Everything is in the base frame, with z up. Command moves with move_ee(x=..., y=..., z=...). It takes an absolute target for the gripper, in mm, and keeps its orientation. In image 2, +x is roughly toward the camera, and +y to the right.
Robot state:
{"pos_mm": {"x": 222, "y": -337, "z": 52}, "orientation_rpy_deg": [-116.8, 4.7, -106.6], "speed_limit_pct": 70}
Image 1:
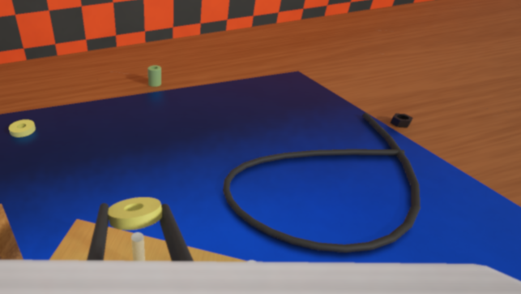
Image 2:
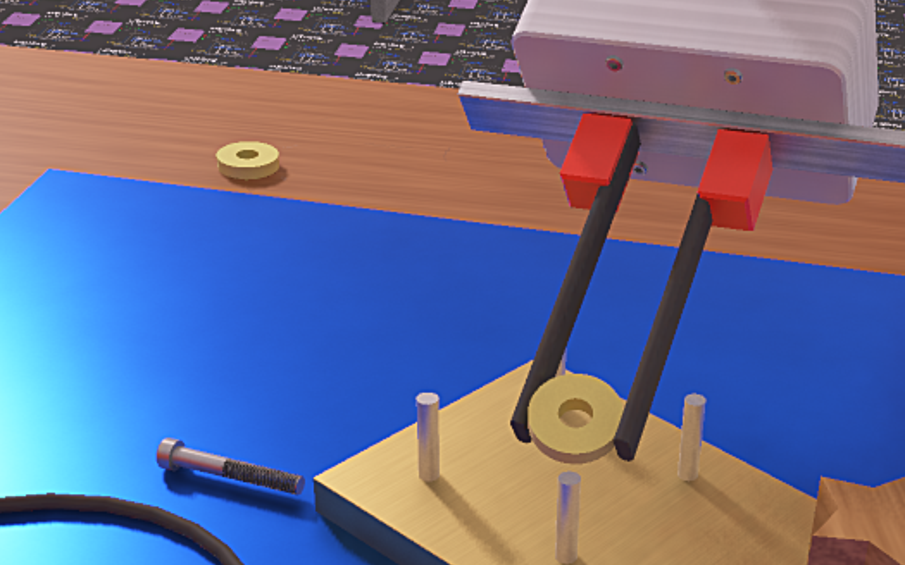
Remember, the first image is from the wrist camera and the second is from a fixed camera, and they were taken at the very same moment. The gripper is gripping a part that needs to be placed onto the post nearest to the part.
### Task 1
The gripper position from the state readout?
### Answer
{"x": 222, "y": -337, "z": 52}
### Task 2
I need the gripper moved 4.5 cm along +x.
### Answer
move_ee(x=267, y=-337, z=52)
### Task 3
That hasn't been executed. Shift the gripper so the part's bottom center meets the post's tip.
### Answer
move_ee(x=224, y=-338, z=37)
